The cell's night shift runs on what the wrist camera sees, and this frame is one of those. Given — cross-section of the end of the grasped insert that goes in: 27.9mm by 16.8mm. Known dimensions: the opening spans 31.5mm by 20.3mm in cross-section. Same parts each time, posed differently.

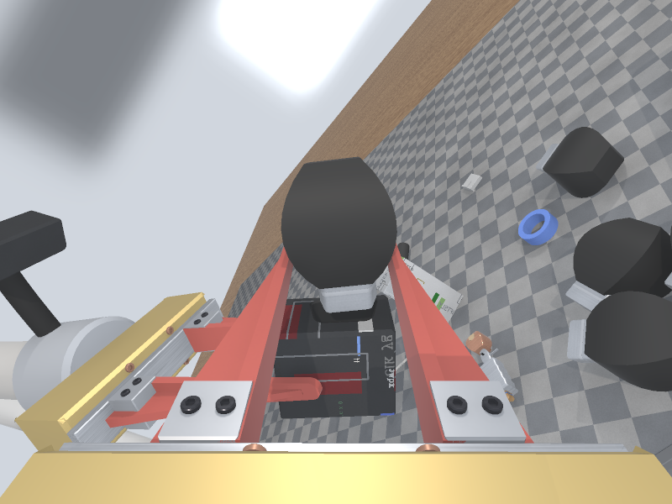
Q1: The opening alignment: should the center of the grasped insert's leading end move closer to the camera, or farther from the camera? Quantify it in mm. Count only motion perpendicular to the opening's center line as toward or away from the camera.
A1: farther, 0.7 mm
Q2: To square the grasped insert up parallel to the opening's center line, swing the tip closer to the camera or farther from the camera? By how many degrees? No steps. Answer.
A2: farther, 7°
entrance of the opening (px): (343, 309)
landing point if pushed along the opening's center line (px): (349, 310)
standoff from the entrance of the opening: 3.2 mm

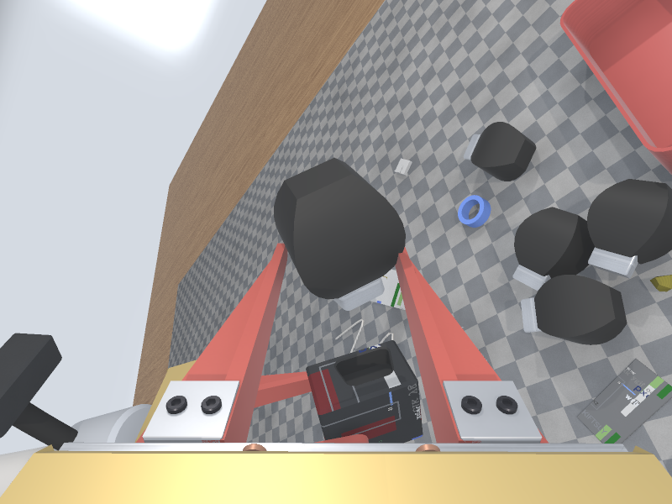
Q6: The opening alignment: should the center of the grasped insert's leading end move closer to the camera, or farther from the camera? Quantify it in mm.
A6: closer, 0.8 mm
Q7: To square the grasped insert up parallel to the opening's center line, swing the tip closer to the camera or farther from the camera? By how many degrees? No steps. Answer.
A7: closer, 8°
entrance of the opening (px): (365, 366)
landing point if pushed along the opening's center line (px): (371, 364)
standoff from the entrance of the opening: 49.1 mm
